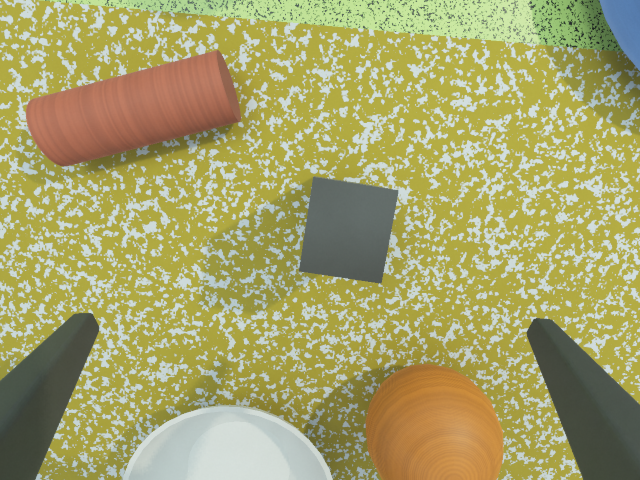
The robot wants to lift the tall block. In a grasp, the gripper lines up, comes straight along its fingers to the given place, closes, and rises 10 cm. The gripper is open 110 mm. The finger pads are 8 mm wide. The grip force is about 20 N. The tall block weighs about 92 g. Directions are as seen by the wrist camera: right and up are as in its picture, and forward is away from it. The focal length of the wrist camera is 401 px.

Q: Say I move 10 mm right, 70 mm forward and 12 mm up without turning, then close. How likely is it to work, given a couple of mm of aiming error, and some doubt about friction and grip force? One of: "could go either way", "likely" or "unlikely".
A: likely

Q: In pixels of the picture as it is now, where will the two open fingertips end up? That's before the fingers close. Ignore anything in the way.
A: [211, 260] and [468, 264]

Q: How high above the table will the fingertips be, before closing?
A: 69 mm

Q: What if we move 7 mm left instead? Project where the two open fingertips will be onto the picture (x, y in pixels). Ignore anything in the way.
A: [67, 320] and [501, 325]

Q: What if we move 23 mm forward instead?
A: [137, 305] and [491, 310]

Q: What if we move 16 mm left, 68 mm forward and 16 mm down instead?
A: [149, 326] and [409, 329]

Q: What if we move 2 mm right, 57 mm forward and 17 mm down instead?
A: [182, 334] and [459, 337]

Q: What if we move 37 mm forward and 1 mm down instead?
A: [156, 301] and [475, 304]

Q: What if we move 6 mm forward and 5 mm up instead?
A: [108, 296] and [518, 301]
